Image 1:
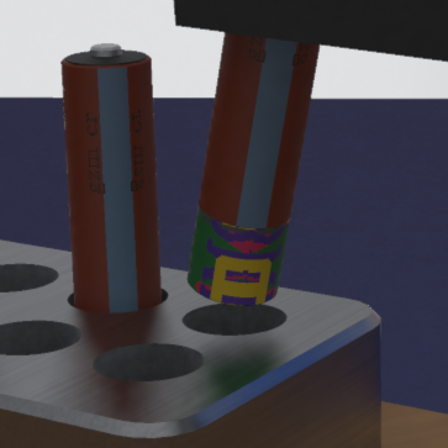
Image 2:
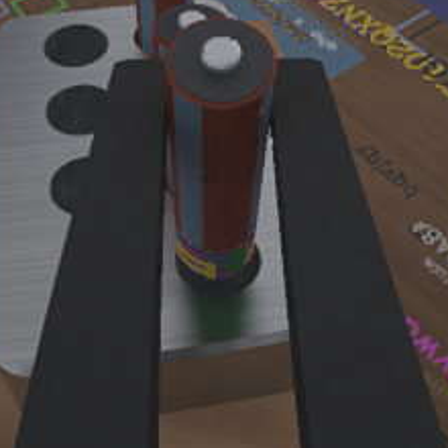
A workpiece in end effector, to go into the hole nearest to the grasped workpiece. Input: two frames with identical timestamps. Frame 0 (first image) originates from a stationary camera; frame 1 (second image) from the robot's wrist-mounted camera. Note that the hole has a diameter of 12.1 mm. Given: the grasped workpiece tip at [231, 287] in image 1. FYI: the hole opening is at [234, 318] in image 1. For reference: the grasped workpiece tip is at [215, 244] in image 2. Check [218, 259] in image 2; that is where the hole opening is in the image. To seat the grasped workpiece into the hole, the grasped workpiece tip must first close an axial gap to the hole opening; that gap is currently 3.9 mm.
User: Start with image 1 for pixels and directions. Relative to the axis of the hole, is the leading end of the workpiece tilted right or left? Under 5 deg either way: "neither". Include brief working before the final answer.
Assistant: Leading end at [231, 287]
20 mm back along its center line: [258, 125]
If it were straight, that would be at [226, 116]
The difference has a component of 31.1 px right
At about 9.01 px/mm, that's 31.1 / 9.01 = 3.5 mm
Its tail end leans asin(3.5 / 20) = 10° that way, so its leading end points left
So: Left

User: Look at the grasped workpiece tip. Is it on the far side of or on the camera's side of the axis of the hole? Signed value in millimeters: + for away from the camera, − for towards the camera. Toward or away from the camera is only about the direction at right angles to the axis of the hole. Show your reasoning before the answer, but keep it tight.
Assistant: Image 1: leading end at [231, 287], hole at [234, 318]
Image 2: leading end at [215, 244], hole at [218, 259]
Let g be the gap along the axis, d the offset away from image 1's camera, and s the offset to the right in image 1
s ≈ -0.2 mm
In image 1 it looks 3.6 mm out along the axis: 0.95 g + 0.32 d = 3.6
In image 2 it looks -0.3 mm across the axis (right is positive): 0.72 d + 0.7 s = -0.3
Solving: g = 3.9 mm, d = -0.2 mm
So: -0.2

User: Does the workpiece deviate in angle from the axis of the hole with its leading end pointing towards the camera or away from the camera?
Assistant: Away
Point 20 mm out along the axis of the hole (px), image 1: [229, 149]
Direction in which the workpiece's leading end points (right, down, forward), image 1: [-0.16, 0.90, 0.41]
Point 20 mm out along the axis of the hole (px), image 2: [216, 168]
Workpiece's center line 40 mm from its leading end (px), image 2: [219, 83]
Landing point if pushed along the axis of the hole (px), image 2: [215, 260]
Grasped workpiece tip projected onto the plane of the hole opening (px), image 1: [232, 319]
